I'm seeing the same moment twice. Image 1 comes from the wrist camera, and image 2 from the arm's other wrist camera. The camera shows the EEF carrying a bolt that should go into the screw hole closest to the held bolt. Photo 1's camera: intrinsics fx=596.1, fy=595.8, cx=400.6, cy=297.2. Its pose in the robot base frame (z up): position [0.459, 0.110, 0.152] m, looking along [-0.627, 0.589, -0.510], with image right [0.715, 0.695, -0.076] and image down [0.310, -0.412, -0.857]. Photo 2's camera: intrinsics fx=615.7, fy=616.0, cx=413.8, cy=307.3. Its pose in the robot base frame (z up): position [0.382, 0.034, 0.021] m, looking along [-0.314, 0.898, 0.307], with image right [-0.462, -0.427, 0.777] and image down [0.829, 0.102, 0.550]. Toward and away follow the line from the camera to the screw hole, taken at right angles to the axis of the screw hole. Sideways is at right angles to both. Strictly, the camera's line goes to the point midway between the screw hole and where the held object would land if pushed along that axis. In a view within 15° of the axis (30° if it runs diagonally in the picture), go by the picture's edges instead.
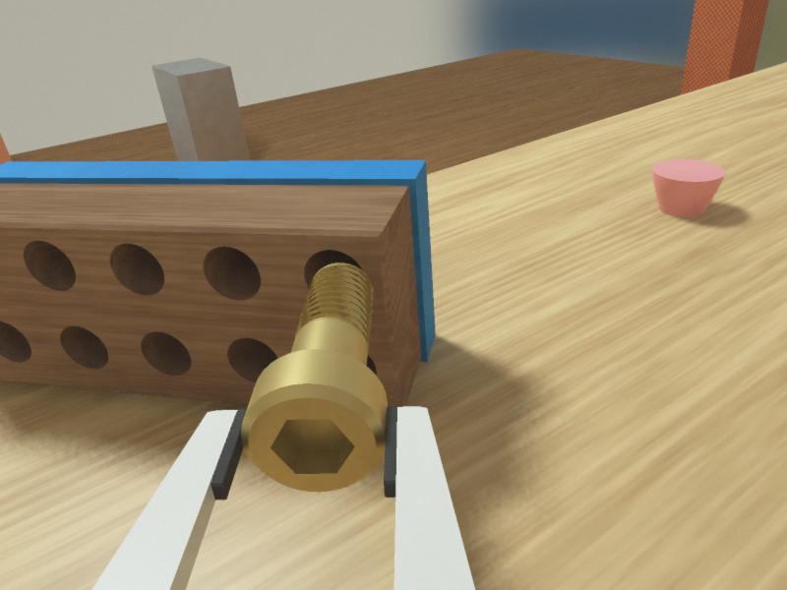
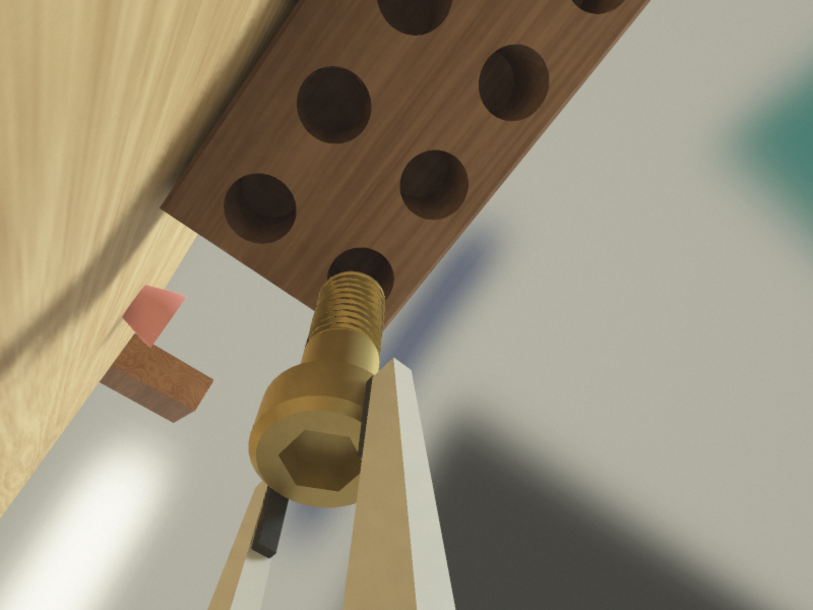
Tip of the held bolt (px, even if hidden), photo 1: (341, 289)
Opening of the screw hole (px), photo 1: (334, 278)
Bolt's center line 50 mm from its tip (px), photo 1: (322, 394)
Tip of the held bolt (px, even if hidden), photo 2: (352, 298)
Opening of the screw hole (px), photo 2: (360, 279)
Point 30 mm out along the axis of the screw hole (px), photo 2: (365, 314)
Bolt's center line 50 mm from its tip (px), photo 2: (332, 406)
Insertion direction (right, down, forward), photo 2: [-0.12, -0.35, 0.93]
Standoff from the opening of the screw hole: 6.9 mm
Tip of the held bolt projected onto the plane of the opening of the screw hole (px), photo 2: (352, 291)
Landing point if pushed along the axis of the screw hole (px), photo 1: (348, 278)
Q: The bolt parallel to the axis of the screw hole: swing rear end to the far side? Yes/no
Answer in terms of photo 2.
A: No
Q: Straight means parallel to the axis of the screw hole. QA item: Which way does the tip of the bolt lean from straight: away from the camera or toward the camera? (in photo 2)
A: The tip leans 9° toward the camera.
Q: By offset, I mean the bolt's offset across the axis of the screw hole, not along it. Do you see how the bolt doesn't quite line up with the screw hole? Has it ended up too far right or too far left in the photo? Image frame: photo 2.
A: It's ended up too far left.
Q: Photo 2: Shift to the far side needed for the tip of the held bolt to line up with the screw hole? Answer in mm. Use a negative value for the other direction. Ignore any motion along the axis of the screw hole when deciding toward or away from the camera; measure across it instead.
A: -3.5
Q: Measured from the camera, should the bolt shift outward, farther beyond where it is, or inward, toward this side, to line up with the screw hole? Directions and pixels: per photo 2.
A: Inward
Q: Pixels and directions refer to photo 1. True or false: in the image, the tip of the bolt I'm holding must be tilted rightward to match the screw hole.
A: True
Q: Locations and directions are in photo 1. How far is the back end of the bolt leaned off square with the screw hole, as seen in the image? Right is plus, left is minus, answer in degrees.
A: 10°
